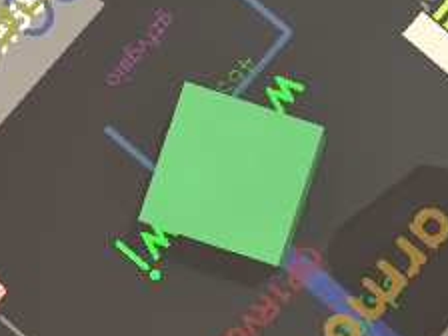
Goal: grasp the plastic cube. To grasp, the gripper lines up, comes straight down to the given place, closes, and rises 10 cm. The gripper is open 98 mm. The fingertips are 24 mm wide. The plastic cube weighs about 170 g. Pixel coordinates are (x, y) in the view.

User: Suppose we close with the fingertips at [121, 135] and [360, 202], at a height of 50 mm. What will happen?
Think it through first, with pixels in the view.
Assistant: Way in: clear.
The fingers overlap it by 7 mm from their tips.
Width at the pads: 57 mm
Once gripped, the pads press on it head-on.
Weight: about 170 g
Center of mass: [236, 178], 3 mm horizontally from the middle of where it's gripped
The pads can hold that.
Answer: It's held firmly, and lifts cleanly.
